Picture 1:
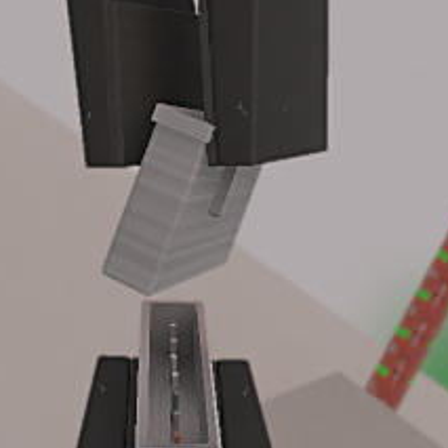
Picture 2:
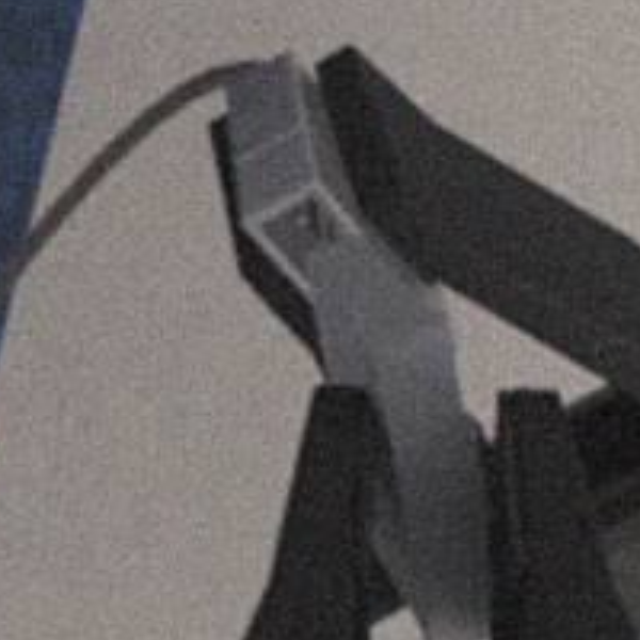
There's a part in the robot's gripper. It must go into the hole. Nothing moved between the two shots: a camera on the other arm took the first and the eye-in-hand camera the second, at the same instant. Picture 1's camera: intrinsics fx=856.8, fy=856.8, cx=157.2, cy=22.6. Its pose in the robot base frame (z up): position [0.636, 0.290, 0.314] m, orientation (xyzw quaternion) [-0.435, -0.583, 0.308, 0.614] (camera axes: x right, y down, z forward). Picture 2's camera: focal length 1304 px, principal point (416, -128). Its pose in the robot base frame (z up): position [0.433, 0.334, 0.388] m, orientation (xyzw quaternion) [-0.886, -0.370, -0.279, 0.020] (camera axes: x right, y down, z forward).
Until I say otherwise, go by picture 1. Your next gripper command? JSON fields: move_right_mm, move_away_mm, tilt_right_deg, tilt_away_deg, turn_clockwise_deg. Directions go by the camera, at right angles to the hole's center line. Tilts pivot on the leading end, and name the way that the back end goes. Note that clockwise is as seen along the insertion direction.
{"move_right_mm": 1.1, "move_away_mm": -1.9, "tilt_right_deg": -18, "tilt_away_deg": -11, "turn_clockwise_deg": -23}
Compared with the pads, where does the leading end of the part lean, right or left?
left
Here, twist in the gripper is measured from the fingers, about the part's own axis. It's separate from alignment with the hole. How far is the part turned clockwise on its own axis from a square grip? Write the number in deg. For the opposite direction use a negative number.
-12
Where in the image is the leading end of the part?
(170, 268)
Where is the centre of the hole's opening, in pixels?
(175, 363)
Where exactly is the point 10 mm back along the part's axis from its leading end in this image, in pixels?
(197, 196)
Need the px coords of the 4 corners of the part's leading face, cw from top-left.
(98, 272), (186, 245), (226, 264), (149, 298)
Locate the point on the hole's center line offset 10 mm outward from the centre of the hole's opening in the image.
(178, 291)
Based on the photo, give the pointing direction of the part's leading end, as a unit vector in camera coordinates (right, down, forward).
[-0.35, 0.94, -0.02]
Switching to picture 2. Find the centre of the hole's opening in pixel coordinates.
(358, 295)
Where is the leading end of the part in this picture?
(360, 379)
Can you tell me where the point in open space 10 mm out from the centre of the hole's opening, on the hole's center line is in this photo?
(373, 367)
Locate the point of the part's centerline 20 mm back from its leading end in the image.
(438, 495)
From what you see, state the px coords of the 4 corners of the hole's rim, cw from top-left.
(256, 226), (312, 195), (448, 357), (398, 384)
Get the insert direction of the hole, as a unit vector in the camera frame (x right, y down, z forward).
[-0.20, -0.48, 0.85]
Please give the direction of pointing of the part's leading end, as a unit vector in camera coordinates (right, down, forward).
[-0.39, -0.17, 0.90]
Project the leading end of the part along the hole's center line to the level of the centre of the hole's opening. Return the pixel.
(342, 290)
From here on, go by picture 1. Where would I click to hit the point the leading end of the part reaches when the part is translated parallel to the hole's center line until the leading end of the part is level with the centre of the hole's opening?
(167, 355)
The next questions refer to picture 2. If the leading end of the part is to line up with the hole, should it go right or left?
right
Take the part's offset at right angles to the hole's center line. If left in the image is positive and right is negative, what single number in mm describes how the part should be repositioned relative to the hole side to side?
-1.6 mm
